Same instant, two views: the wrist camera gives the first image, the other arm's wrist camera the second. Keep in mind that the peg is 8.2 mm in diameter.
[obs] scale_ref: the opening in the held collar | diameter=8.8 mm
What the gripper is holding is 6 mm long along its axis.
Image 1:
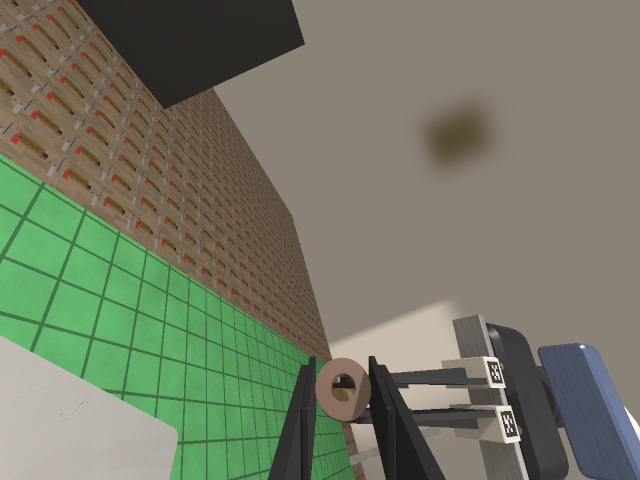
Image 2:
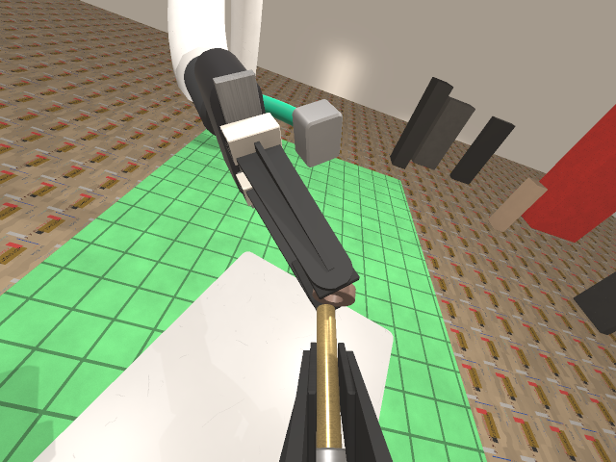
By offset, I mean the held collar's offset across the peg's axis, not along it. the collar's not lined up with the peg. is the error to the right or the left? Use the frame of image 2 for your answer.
to the right
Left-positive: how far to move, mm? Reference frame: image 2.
3 mm
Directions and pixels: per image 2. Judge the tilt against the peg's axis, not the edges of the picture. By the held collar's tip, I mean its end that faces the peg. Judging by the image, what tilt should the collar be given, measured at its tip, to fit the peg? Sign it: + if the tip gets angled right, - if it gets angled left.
9°
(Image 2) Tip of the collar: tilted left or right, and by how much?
Left by 9°
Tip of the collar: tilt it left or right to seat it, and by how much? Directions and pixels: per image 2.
Right by 9°
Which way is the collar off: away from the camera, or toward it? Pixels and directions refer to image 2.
toward
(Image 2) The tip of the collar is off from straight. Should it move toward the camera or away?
toward
